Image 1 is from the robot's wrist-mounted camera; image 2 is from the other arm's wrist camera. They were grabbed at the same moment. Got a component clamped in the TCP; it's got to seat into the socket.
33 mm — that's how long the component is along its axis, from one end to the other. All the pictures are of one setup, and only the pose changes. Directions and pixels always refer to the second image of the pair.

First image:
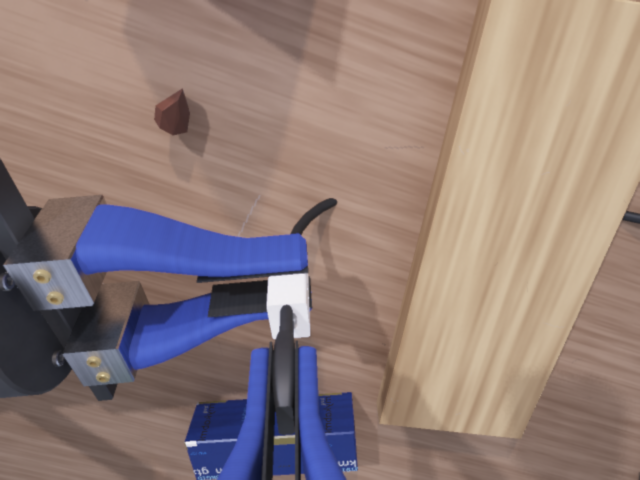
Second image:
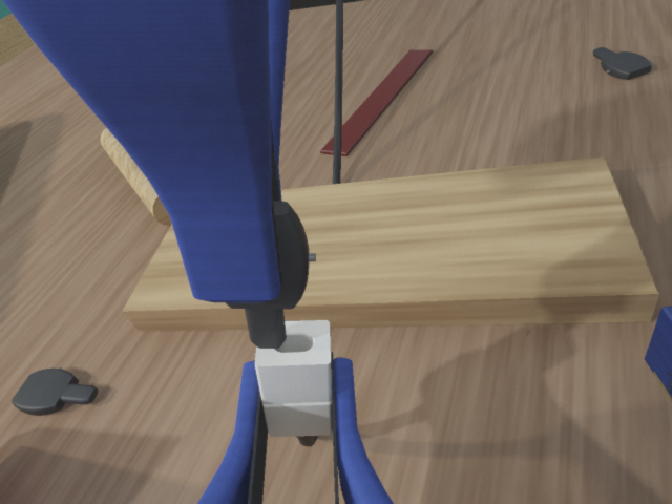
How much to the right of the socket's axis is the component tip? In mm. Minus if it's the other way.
-5
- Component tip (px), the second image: (269, 343)
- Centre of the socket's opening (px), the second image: (293, 342)

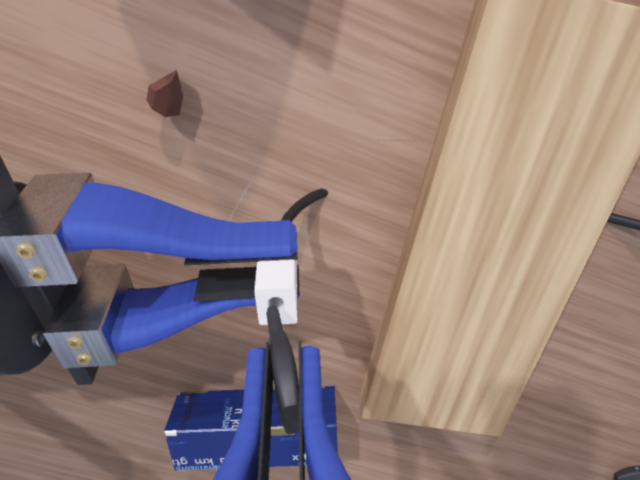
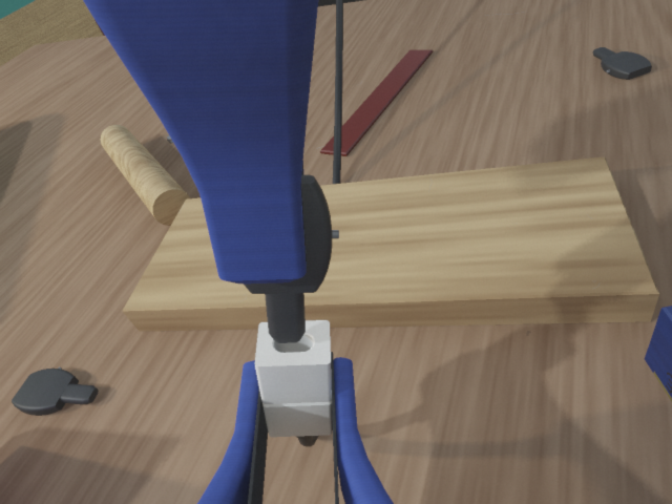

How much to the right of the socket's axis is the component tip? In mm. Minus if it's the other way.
-1
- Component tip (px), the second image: (287, 338)
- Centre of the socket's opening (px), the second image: (293, 342)

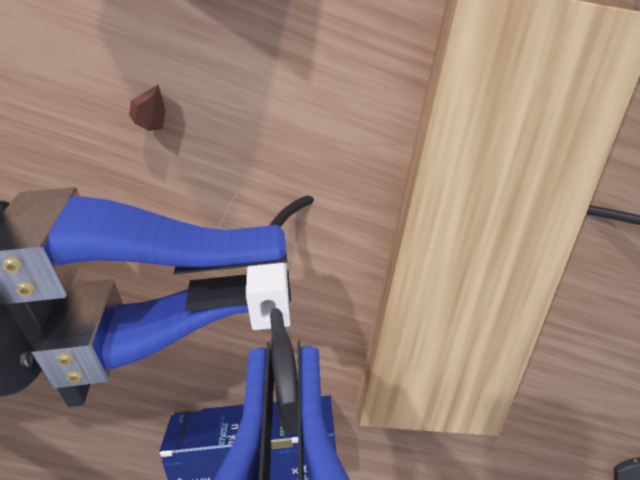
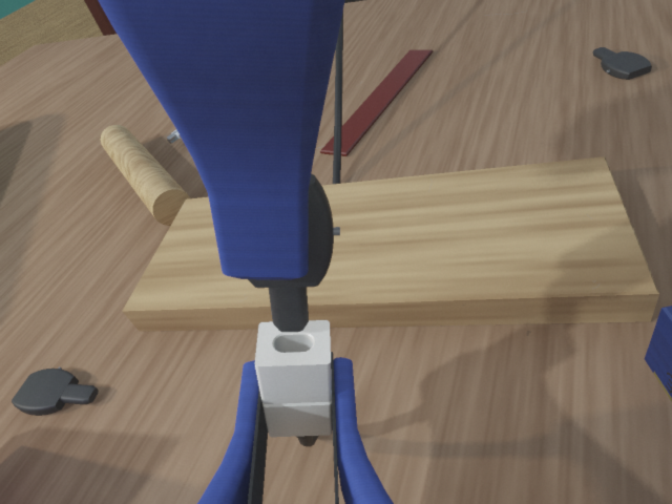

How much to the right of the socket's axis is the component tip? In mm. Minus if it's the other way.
0
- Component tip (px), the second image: (291, 327)
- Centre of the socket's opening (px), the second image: (293, 342)
